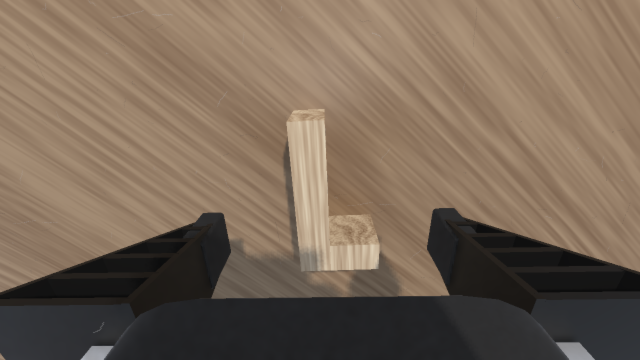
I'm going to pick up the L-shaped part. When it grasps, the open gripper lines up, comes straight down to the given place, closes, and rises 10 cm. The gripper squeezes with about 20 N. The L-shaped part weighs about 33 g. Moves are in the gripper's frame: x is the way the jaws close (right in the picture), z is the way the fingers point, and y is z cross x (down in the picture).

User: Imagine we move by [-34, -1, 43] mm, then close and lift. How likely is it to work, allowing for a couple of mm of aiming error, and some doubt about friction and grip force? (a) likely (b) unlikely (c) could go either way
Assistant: a

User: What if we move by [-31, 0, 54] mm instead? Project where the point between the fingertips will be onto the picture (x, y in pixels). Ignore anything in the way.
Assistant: [273, 178]

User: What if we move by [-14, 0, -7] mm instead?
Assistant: [290, 243]
